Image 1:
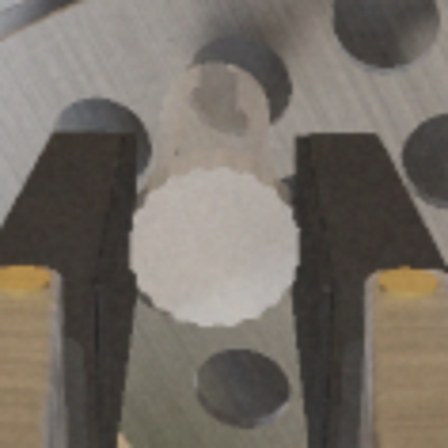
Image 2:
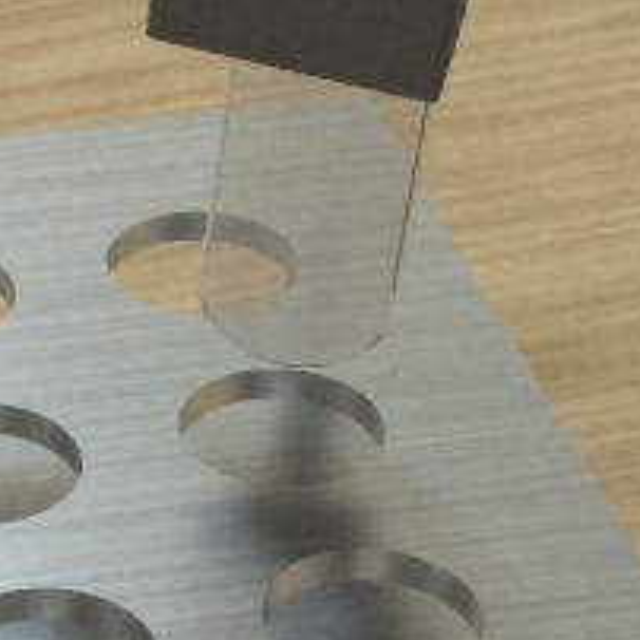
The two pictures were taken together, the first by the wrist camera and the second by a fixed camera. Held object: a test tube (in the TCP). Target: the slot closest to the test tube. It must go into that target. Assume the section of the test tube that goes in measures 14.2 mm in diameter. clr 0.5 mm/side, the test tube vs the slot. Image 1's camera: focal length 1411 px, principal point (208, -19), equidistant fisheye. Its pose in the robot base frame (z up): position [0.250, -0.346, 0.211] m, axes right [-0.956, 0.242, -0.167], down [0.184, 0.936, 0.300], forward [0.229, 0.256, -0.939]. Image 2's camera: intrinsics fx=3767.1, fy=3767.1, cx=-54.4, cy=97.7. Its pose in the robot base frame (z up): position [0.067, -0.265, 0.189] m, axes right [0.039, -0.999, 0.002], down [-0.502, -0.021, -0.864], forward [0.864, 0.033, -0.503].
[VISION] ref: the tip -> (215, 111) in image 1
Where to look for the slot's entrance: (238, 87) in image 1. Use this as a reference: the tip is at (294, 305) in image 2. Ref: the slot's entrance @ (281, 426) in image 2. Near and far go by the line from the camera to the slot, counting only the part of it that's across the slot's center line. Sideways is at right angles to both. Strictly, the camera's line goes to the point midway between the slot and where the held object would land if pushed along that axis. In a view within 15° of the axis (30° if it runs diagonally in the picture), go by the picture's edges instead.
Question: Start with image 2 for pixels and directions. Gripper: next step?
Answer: Swing the test tube's back end 4° left and 10° away from the camera, pivoting on its tip. Shift the test tube 0.16 cm toward the camera. Then guide it straight in.
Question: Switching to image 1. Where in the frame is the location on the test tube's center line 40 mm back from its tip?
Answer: (214, 221)
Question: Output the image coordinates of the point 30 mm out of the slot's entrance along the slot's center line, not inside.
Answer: (201, 179)
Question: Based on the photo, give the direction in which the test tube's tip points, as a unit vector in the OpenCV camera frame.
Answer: [0.01, -0.20, 0.98]
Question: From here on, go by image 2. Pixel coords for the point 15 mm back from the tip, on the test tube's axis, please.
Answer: (320, 150)
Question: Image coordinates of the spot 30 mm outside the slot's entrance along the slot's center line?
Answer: (302, 70)
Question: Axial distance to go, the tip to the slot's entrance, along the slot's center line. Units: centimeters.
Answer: 0.96 cm
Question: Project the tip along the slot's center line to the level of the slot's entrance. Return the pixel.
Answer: (288, 414)
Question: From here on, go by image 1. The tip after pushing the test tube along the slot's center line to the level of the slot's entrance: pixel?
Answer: (226, 85)
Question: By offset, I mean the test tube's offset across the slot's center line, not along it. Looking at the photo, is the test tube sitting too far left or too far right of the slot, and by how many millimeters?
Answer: Too far left, 1.6 mm
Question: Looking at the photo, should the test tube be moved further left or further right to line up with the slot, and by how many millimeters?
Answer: Further right, 1.6 mm
